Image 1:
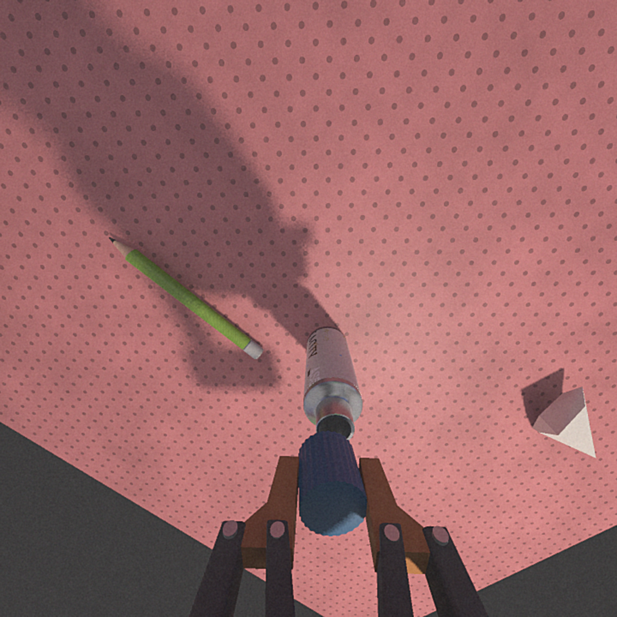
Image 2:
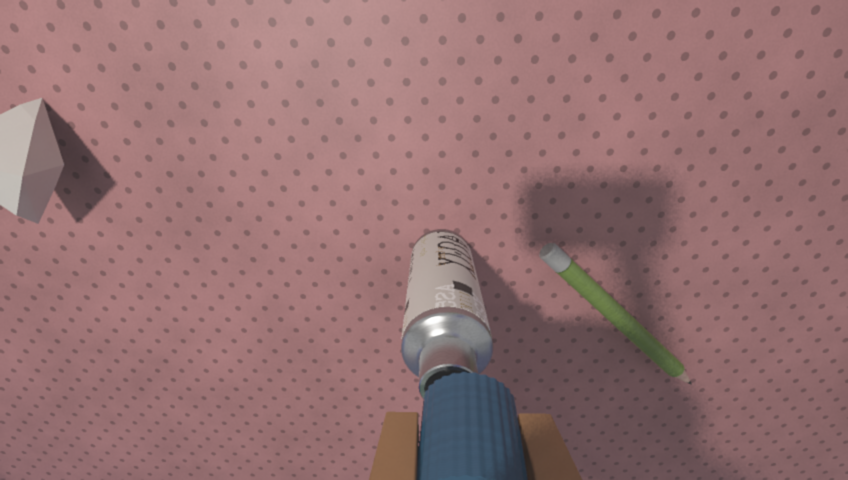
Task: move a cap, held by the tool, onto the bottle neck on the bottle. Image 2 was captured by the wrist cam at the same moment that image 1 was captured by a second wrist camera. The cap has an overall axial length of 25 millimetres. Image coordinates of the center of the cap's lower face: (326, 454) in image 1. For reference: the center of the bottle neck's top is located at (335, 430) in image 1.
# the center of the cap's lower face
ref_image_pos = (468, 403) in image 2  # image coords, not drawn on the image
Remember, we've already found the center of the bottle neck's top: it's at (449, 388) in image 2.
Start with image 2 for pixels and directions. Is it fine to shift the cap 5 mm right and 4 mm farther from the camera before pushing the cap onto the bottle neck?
No. That move goes the wrong way. Swing the cap's back end 4.5 deg right and 4.8 deg closer to the camera, pivoting on its leading end. Move the cap 5 mm left and 4 mm farther from the camera. Then slide it straight on.
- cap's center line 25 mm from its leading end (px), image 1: (333, 508)
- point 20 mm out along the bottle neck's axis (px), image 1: (338, 467)
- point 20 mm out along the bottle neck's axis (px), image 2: (453, 449)
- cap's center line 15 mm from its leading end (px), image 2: (470, 458)
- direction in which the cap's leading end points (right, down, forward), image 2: [0.09, -0.48, 0.87]
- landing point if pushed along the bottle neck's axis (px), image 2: (465, 377)
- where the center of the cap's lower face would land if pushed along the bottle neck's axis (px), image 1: (325, 437)
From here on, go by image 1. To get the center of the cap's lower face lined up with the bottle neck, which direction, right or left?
right
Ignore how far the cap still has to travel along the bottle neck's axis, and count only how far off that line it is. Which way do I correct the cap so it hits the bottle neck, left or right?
right
